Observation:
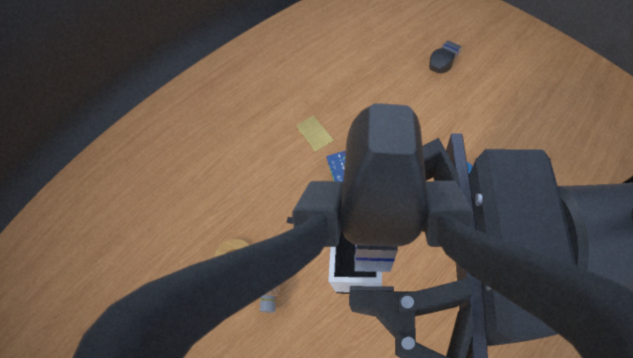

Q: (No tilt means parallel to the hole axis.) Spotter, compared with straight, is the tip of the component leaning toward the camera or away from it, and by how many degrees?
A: Toward the camera, 4°
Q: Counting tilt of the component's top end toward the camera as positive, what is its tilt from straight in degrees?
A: -4°
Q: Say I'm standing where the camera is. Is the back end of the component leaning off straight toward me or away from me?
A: Away
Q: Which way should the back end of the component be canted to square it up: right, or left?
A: It should be canted left.
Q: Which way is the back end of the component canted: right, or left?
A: It's canted right.
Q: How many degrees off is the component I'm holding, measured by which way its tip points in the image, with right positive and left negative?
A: -6°
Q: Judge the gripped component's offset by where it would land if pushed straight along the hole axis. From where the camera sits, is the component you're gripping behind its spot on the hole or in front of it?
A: In front
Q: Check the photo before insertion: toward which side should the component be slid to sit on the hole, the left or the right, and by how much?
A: The left, 6.0 mm
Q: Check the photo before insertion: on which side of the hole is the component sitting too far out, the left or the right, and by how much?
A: The right, 6.0 mm
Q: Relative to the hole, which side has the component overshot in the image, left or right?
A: Right
